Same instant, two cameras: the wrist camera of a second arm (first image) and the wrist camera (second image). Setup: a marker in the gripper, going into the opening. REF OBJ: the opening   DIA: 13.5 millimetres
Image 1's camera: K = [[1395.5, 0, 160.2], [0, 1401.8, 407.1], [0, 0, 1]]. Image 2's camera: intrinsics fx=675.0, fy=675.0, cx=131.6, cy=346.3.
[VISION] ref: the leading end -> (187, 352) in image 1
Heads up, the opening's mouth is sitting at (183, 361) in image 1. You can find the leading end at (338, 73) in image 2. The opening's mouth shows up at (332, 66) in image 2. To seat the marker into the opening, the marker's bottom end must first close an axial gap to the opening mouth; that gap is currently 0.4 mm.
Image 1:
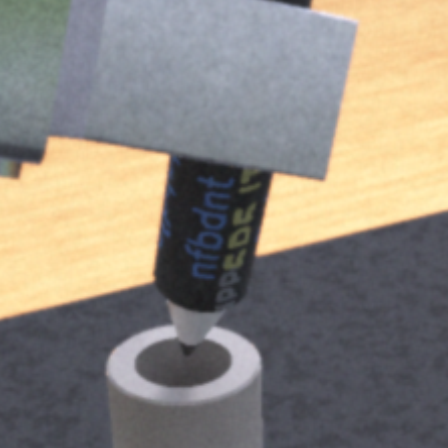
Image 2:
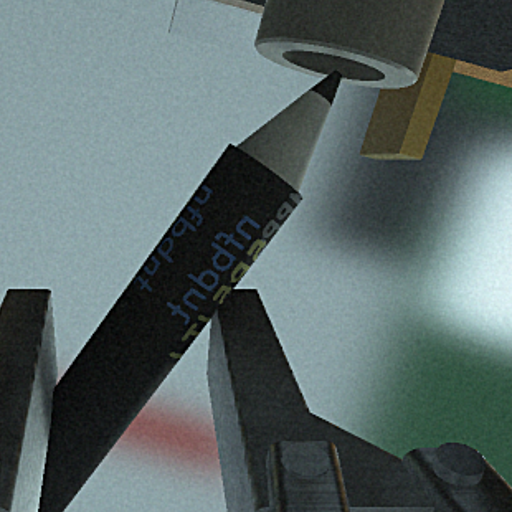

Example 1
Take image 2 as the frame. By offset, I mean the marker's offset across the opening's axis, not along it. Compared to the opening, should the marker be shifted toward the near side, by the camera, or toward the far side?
Toward the near side, 1.4 mm.
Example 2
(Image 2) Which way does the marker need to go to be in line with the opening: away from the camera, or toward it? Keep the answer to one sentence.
It needs to go toward the camera.
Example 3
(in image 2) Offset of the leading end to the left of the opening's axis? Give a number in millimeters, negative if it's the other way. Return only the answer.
-1.0
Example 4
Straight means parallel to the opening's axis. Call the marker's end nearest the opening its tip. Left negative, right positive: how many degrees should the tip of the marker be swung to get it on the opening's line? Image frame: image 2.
-20.8°
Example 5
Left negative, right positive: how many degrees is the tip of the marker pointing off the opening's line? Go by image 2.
20.8°
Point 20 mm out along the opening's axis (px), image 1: (176, 228)
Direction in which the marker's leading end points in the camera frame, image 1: [-0.10, 0.61, 0.79]
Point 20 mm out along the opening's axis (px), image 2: (286, 217)
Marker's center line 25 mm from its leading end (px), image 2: (223, 229)
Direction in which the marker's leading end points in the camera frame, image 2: [0.58, -0.78, -0.24]
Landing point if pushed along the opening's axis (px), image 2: (339, 70)
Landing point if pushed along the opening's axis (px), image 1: (187, 355)
